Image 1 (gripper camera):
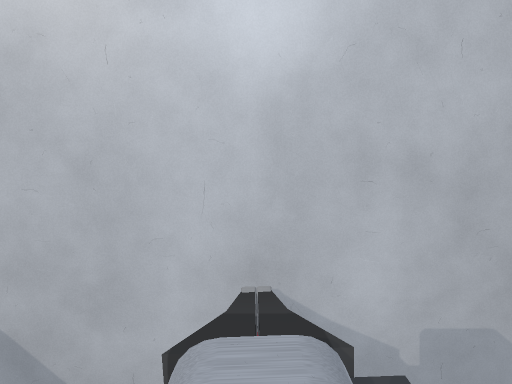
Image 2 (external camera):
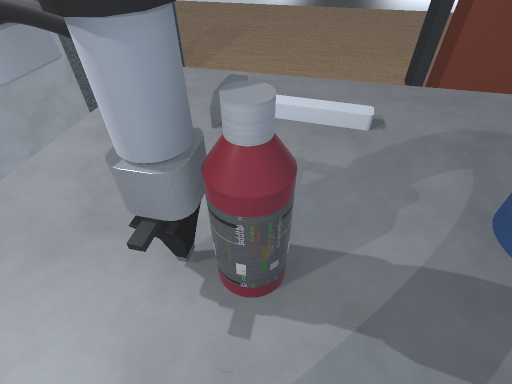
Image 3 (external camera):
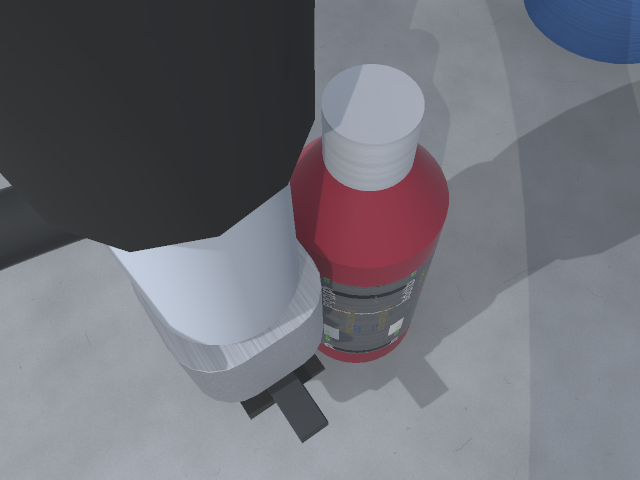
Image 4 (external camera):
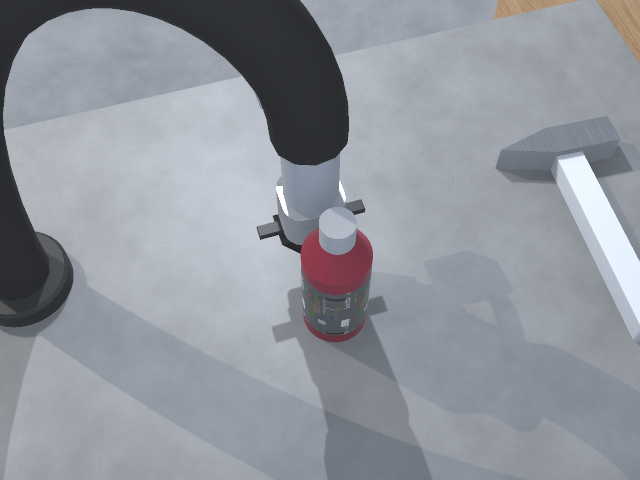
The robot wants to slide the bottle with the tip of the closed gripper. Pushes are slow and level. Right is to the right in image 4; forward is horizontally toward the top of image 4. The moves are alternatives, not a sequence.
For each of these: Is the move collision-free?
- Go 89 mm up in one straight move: Yes
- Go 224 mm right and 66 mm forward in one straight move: Yes
